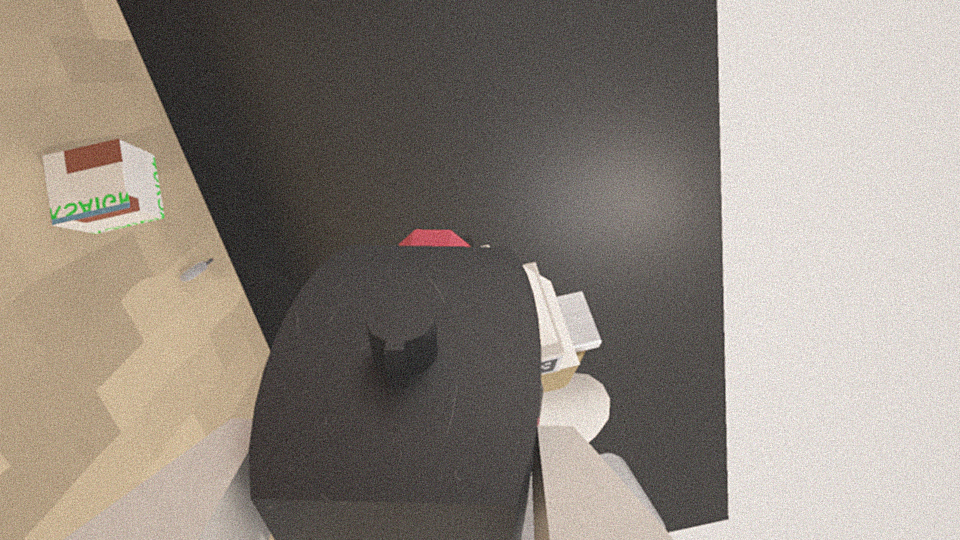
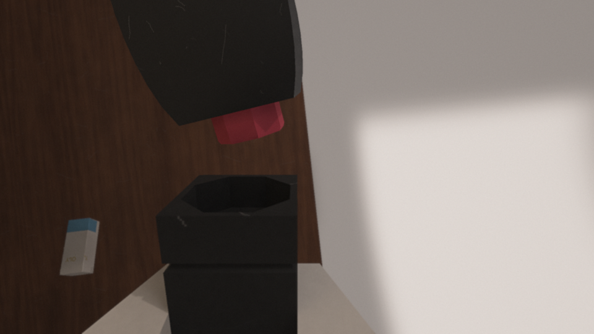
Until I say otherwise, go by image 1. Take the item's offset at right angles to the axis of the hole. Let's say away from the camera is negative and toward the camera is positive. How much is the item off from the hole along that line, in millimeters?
+24.5 mm

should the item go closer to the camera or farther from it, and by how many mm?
farther from the camera, 24.5 mm

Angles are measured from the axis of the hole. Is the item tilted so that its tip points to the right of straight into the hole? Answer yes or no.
yes

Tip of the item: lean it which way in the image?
Left
